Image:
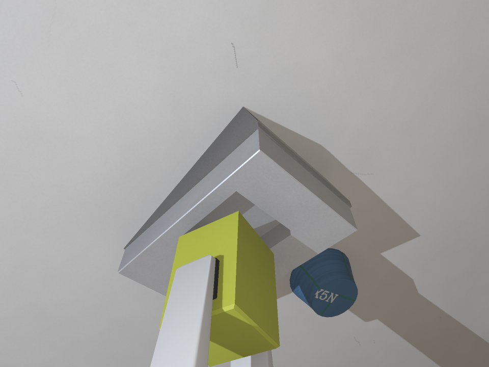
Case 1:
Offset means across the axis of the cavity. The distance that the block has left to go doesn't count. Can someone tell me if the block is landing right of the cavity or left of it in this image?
It's landing left of it.
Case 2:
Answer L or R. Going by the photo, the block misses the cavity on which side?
L
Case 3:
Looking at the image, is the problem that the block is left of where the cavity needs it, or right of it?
It's left of it.
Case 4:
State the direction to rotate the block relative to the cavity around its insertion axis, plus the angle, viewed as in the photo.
counterclockwise, 15°
